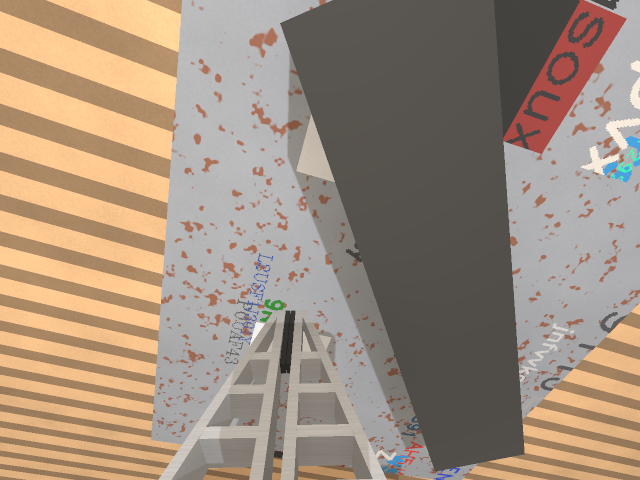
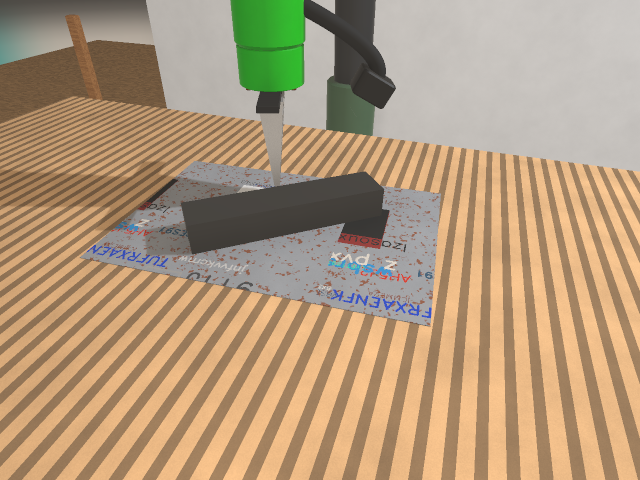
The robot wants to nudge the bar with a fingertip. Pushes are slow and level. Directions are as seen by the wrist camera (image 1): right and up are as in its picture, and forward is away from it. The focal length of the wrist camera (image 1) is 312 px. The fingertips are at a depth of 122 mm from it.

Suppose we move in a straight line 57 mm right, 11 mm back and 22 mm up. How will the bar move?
It slides, and turns clockwise by about 25° (seen from above).

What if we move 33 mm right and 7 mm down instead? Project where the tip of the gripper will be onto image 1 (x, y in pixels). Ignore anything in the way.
(375, 334)

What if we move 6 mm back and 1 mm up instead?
(289, 317)

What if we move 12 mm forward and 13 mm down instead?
(293, 337)

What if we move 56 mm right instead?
(435, 315)
